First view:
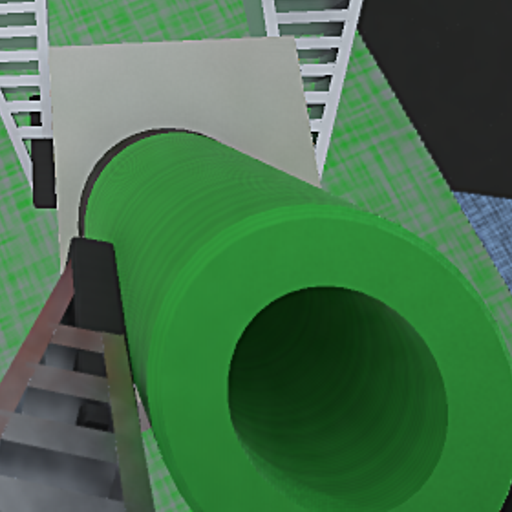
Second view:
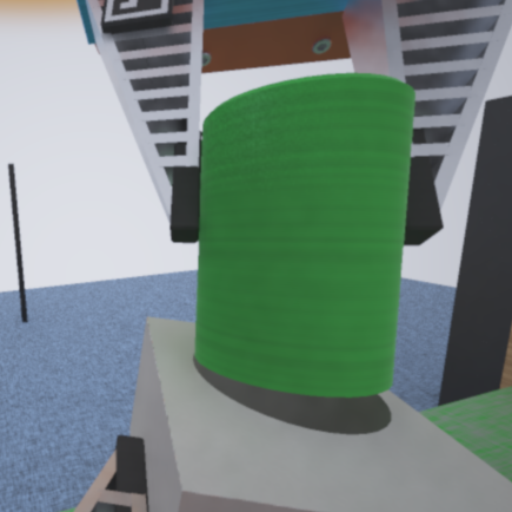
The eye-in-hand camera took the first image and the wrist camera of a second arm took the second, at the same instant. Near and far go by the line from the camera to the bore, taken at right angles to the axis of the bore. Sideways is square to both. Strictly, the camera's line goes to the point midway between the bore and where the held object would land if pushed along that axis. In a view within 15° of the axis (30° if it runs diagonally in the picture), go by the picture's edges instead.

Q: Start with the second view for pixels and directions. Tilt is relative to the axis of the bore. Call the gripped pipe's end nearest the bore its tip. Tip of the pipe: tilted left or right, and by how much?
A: Right by 9°

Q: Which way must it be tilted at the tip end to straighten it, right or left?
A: left

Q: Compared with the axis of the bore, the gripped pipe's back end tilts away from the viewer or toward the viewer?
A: away

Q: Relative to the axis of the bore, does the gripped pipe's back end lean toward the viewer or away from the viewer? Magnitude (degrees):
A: away, 5 degrees

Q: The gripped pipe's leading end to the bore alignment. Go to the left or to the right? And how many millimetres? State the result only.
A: right, 0.5 mm

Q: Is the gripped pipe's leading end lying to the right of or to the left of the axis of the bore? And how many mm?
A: left, 0.5 mm
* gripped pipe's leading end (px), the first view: (182, 232)
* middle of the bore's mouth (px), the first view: (176, 228)
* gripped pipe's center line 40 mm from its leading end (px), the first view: (291, 351)
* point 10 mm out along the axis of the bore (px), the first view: (186, 238)
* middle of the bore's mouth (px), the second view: (282, 377)
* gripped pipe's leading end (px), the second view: (283, 362)
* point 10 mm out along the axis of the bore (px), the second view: (293, 330)
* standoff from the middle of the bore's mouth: 3.2 mm
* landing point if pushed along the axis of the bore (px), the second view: (279, 376)
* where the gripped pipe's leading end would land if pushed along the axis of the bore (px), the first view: (179, 229)
